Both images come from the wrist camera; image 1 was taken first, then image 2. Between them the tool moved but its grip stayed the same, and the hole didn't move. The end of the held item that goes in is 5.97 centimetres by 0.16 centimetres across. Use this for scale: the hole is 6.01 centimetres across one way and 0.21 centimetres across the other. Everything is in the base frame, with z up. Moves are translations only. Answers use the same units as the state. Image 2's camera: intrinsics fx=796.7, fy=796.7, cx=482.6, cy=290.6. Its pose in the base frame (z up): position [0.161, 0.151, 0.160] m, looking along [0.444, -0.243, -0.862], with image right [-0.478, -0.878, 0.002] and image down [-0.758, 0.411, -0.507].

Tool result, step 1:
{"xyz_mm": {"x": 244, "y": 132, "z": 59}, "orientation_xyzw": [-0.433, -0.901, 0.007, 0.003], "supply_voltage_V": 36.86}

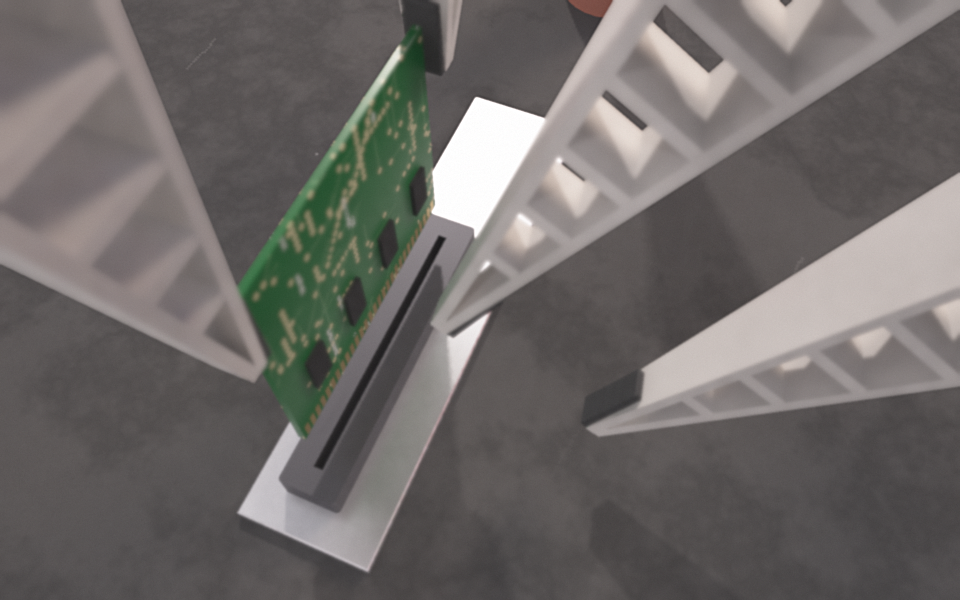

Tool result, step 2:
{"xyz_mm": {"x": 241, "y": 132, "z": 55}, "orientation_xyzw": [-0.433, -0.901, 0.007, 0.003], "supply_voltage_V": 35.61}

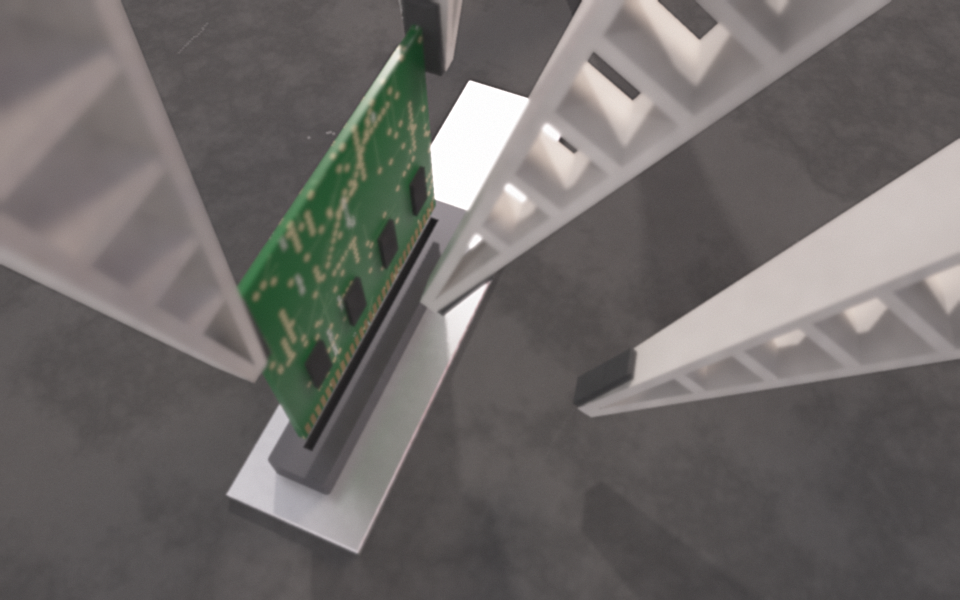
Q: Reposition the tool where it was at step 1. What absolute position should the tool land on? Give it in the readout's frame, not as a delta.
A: {"x": 244, "y": 132, "z": 59}
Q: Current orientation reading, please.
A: [-0.433, -0.901, 0.007, 0.003]
